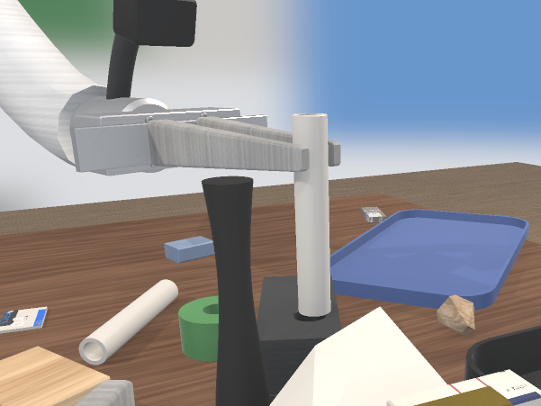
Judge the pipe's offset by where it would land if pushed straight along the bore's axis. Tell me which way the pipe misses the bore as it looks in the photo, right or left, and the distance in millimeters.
Right, 2.5 millimeters

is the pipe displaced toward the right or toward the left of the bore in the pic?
toward the right

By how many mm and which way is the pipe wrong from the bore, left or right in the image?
2.5 mm right

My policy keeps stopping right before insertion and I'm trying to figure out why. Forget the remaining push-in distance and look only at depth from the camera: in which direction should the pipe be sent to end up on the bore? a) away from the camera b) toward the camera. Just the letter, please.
b

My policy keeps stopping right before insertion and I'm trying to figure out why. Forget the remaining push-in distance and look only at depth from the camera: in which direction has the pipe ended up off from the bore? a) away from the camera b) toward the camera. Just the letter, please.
a
